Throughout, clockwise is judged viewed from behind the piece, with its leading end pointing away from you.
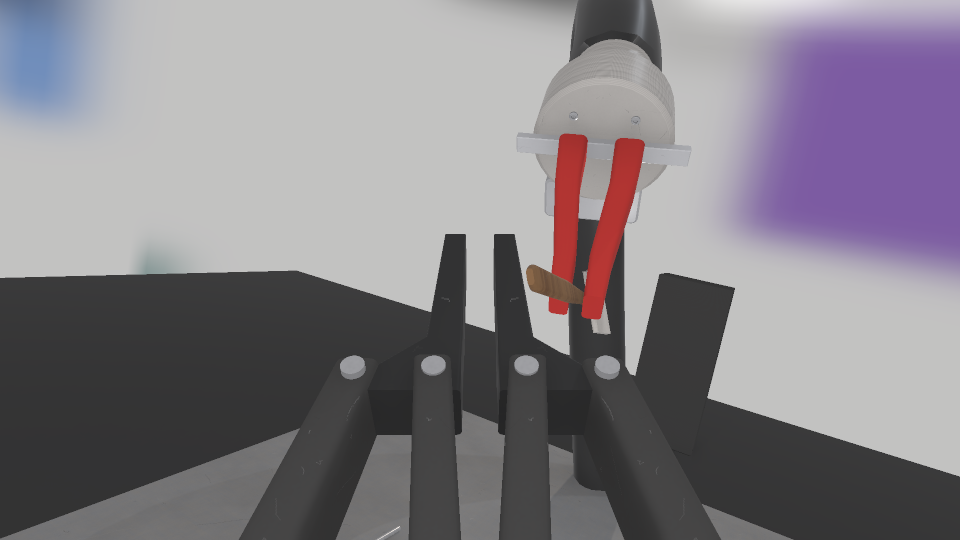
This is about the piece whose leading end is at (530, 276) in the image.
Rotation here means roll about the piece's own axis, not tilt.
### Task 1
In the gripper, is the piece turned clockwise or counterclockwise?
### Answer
Clockwise

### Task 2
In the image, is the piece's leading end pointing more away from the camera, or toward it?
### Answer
Toward

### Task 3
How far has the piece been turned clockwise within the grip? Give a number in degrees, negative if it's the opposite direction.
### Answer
17.5
